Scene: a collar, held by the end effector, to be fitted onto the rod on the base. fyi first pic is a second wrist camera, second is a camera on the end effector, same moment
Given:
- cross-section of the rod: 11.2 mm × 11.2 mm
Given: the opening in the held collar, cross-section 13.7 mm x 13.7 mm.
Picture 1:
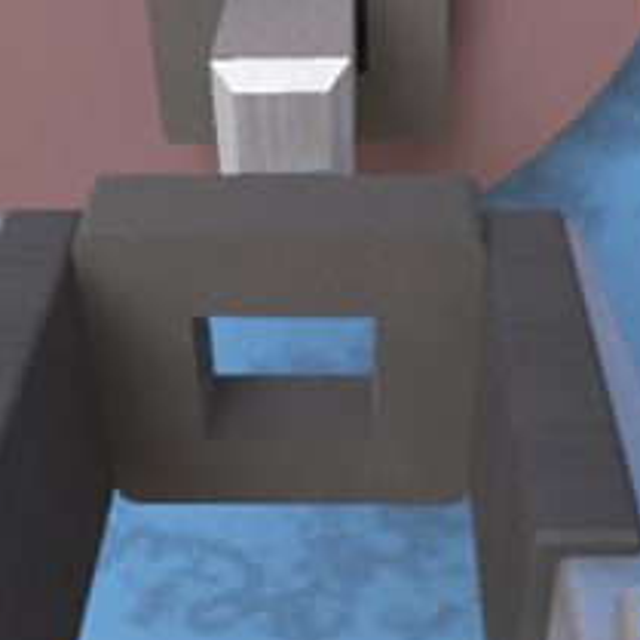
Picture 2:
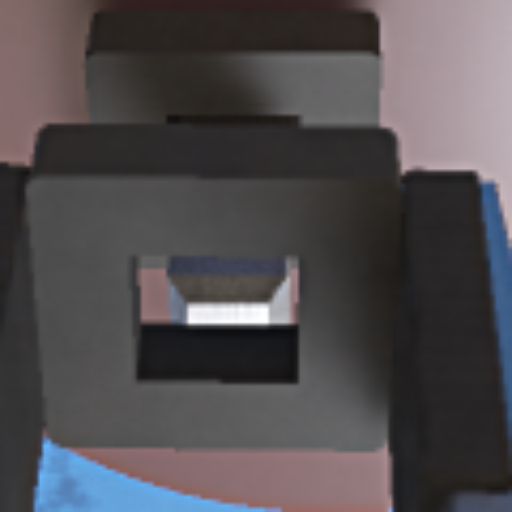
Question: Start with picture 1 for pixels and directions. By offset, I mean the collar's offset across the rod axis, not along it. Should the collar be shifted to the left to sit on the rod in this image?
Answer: Yes
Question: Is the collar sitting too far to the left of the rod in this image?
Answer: No
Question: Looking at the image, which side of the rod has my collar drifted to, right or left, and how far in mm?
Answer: Right, 2.2 mm
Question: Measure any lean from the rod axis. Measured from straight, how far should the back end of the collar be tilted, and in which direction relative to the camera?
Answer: 5°, toward the camera
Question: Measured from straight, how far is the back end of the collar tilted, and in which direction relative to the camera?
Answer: 5°, away from the camera
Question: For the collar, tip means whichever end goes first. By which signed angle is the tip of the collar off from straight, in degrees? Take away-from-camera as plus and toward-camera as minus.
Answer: -5°
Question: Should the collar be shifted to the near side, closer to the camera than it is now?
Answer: Yes
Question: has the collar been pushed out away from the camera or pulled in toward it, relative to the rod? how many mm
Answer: pushed out away from the camera, 14.1 mm
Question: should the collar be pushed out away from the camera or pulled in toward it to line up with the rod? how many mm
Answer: pulled in toward the camera, 14.1 mm
